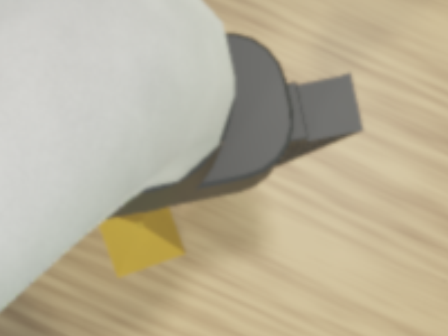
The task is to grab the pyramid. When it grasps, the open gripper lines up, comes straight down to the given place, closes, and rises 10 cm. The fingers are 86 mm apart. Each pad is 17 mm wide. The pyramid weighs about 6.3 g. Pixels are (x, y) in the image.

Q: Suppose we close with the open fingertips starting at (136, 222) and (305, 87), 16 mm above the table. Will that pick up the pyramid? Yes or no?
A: No
